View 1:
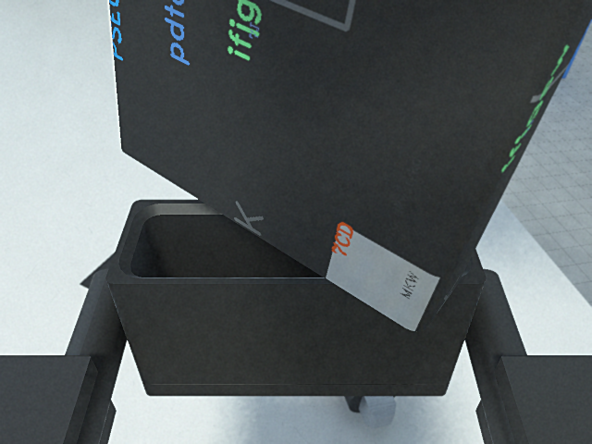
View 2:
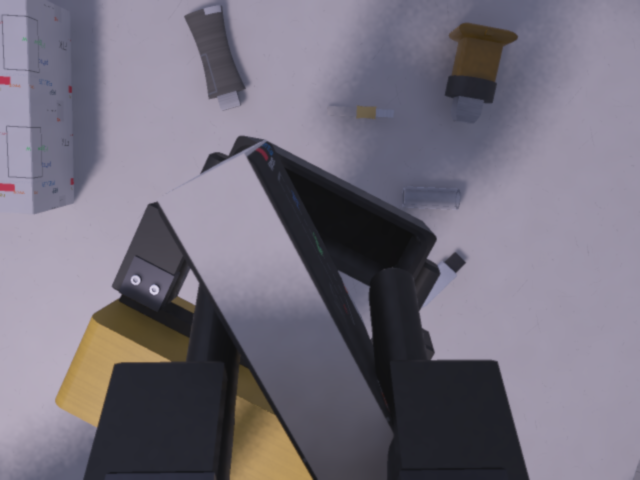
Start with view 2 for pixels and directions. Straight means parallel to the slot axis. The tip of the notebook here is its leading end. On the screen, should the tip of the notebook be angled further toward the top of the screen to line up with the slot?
No

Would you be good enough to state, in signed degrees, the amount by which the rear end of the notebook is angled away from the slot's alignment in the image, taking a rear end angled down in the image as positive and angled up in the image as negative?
+3°

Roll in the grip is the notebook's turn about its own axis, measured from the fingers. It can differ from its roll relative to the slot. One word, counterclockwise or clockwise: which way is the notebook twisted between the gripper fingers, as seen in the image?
counterclockwise

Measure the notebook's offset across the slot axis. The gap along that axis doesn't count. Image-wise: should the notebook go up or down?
Up

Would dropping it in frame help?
No

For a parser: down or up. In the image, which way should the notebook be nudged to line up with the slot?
up

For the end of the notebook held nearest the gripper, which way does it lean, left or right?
right

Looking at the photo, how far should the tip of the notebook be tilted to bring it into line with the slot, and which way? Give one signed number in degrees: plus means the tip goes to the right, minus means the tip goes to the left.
8°

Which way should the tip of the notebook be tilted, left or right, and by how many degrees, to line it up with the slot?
Right, 8 degrees

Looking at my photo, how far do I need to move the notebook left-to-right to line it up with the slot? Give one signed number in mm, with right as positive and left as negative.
+7.5 mm

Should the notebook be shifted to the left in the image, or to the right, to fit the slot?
It should be shifted to the right.

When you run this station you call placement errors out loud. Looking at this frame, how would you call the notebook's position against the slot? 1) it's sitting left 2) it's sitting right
1

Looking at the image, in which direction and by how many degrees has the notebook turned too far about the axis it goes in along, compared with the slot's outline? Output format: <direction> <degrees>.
clockwise 36

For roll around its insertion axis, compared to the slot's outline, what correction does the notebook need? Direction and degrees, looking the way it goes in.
Counterclockwise 36°

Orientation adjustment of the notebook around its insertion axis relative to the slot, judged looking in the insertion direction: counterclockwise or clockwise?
counterclockwise
